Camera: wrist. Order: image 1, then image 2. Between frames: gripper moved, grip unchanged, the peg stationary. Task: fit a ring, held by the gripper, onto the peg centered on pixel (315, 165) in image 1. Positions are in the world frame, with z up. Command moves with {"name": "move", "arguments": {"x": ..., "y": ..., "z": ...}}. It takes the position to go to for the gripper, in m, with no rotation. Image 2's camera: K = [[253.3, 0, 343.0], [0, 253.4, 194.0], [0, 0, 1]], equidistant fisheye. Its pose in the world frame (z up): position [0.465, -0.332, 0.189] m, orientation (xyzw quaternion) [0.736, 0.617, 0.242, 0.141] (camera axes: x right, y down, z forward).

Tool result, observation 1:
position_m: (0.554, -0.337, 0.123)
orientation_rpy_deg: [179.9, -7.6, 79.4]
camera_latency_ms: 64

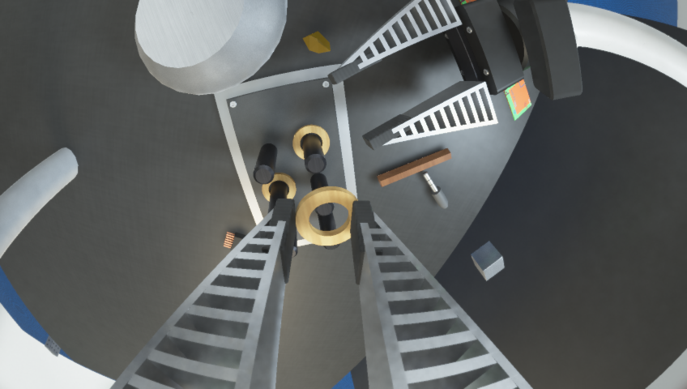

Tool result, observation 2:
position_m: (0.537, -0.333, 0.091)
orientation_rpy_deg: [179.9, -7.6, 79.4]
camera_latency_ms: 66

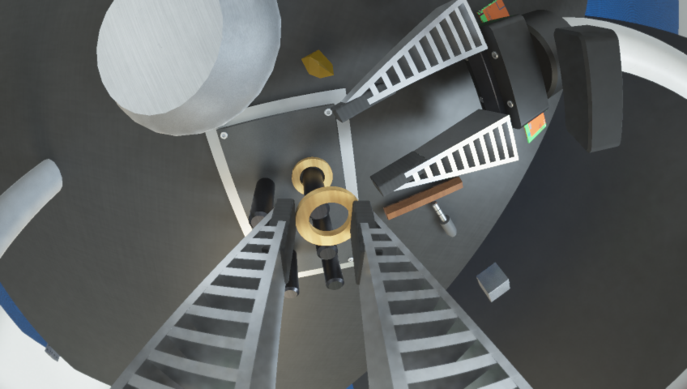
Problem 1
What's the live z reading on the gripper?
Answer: 0.091

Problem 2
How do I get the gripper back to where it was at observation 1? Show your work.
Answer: Now at (0.537, -0.333, 0.091)
Move by (0.017, -0.004, 0.032)
x: 0.537 + 0.017 = 0.554
y: -0.333 - 0.004 = -0.337
z: 0.091 + 0.032 = 0.123
=> {"name": "move", "arguments": {"x": 0.554, "y": -0.337, "z": 0.123}}

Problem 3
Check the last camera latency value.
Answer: 66 ms
